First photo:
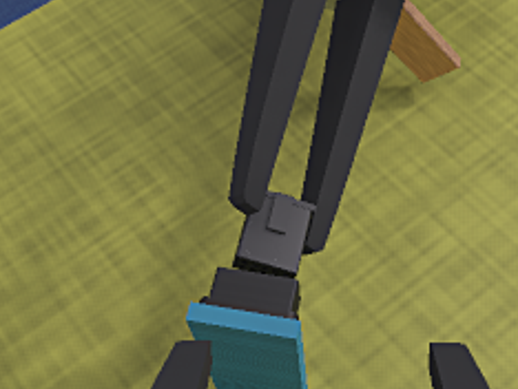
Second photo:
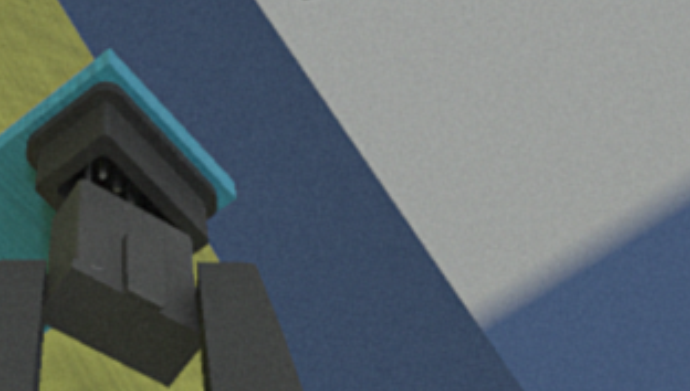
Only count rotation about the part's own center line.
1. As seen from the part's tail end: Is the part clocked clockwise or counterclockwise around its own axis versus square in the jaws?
clockwise
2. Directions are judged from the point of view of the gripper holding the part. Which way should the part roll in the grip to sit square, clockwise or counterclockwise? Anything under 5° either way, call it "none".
counterclockwise
